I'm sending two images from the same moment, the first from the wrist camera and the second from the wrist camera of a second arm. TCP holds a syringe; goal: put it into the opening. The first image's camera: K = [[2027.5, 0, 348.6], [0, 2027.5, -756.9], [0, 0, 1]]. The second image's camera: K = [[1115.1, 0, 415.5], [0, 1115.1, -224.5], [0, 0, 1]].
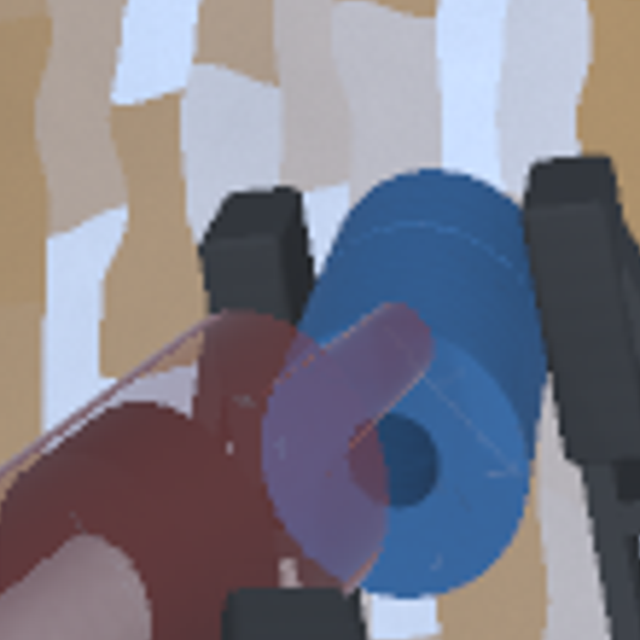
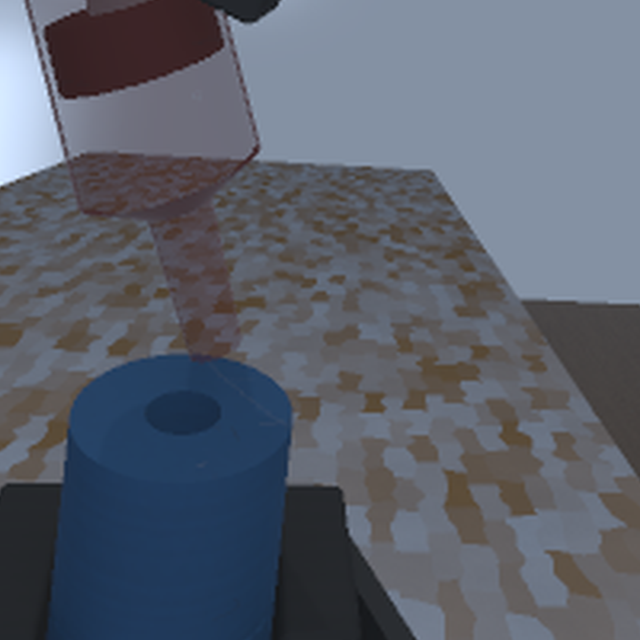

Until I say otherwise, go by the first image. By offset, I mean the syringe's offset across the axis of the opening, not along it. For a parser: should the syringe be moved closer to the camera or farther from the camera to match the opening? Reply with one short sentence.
It should be moved farther from the camera.
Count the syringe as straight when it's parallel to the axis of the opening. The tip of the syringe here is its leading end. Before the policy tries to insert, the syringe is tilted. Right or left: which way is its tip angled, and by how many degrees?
Right, 20 degrees
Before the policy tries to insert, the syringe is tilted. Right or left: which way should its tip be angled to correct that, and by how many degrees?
Left, 20 degrees
